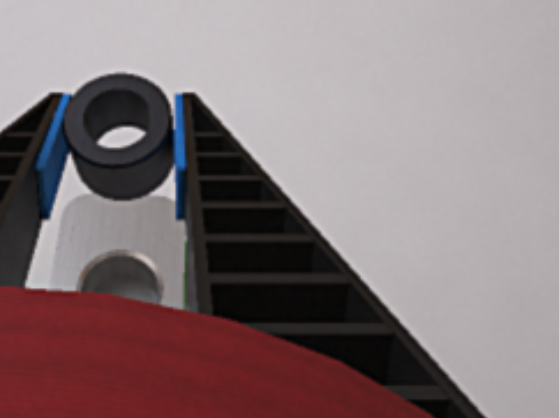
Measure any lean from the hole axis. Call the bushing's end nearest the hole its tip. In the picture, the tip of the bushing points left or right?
right
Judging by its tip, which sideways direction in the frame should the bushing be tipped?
Left
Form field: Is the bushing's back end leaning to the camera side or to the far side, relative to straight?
The back end leans 10° to the camera side.
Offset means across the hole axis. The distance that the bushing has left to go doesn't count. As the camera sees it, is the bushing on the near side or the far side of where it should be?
the near side
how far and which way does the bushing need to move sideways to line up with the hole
5 mm left
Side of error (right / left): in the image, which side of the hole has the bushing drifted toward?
Right
